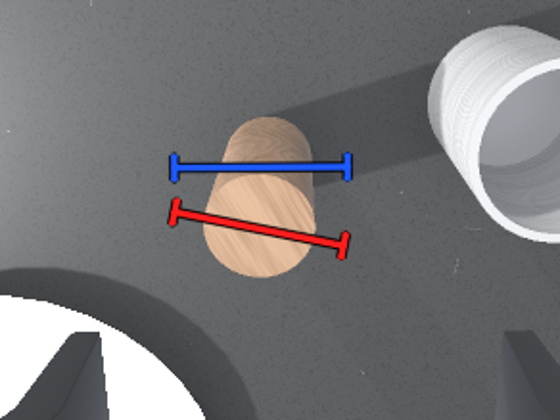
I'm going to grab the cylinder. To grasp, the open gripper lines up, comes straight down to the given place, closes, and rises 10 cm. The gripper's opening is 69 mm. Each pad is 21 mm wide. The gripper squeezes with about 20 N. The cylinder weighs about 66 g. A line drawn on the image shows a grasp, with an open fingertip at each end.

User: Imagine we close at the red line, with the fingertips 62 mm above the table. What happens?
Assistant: It's held firmly, and lifts cleanly.
